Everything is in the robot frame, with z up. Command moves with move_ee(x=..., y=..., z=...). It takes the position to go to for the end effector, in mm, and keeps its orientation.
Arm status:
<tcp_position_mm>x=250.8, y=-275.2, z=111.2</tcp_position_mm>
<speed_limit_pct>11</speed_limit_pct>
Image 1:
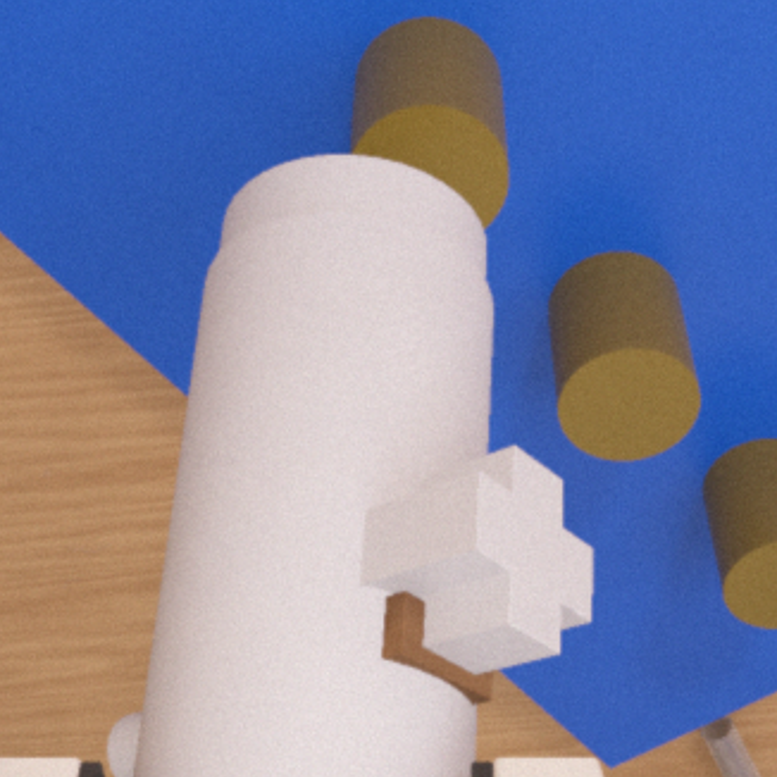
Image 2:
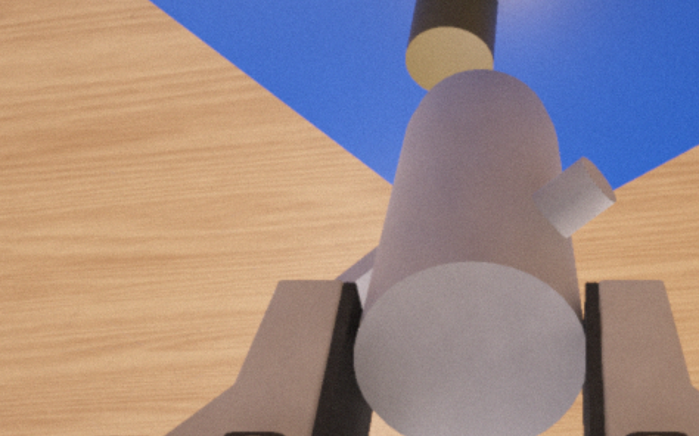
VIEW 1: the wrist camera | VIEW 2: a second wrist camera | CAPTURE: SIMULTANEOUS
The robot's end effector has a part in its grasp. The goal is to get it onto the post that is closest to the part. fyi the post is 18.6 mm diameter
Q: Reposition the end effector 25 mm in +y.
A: move_ee(x=250.8, y=-250.2, z=111.2)

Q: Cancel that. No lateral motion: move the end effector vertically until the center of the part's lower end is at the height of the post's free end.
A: move_ee(x=250.8, y=-275.2, z=92.5)
